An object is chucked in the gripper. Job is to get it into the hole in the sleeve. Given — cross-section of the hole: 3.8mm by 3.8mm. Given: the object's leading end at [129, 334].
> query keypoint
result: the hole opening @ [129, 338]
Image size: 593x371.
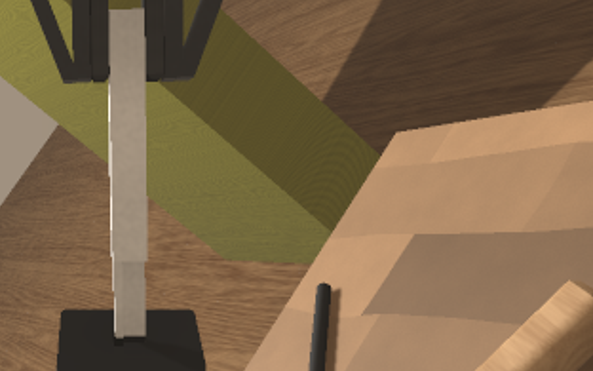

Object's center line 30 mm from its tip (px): [126, 76]
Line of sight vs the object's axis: 79 deg
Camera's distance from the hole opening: 11.6 cm
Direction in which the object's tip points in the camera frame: [0.02, 0.99, 0.15]
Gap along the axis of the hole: 0.06 cm
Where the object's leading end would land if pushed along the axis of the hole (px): [129, 338]

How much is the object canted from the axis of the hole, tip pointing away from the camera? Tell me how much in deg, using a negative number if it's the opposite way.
-15

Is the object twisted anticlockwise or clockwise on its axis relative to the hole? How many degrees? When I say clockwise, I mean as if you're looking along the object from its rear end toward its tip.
Can't tell exactly from this view: probably between 12 deg clockwise and 18 deg anticlockwise. I'd look again from closer, or from another side.

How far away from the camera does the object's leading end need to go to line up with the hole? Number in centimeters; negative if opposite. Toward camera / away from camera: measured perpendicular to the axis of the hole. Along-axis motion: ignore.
0.00

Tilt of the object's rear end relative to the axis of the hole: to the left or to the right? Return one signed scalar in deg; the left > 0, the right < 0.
+2

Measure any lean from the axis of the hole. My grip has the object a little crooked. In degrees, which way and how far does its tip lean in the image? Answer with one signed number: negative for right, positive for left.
-2°
